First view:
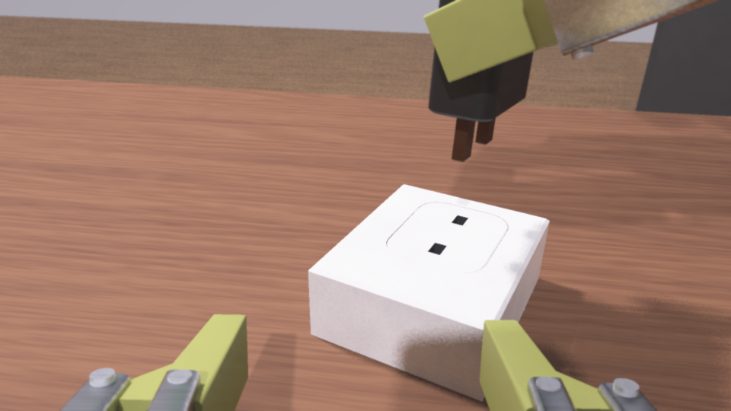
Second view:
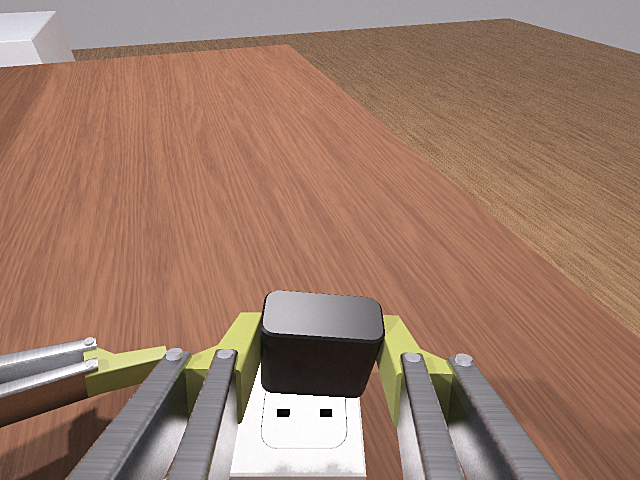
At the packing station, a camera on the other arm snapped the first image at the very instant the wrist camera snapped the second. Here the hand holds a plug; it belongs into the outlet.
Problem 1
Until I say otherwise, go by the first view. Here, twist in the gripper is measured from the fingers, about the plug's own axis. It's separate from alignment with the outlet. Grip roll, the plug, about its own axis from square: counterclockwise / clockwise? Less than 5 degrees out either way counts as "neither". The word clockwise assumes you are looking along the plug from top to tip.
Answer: neither

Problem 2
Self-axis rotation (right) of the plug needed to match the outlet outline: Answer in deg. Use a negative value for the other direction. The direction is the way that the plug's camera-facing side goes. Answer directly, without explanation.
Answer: 1

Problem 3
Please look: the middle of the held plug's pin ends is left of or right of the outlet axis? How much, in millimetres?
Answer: 4.9 mm right

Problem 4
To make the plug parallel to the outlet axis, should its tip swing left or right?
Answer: Right

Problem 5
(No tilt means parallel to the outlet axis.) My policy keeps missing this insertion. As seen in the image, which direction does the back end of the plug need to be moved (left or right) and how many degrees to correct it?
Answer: Left, 2 degrees

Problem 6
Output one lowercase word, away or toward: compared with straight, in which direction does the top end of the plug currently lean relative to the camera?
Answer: away

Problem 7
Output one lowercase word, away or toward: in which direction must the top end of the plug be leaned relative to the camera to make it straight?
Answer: toward

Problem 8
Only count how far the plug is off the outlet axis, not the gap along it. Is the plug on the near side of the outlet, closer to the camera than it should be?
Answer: No
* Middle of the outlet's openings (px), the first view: (449, 233)
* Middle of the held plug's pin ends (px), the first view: (472, 150)
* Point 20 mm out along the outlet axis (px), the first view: (454, 182)
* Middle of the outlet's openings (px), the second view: (304, 412)
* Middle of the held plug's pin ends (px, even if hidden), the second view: (310, 390)
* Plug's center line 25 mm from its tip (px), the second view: (315, 361)
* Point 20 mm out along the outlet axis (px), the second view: (304, 393)
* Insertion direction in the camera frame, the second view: [-0.01, 0.76, 0.65]
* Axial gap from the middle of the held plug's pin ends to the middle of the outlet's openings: 31.2 mm
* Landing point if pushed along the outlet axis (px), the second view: (310, 420)
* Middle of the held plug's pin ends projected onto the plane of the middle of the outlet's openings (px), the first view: (463, 232)
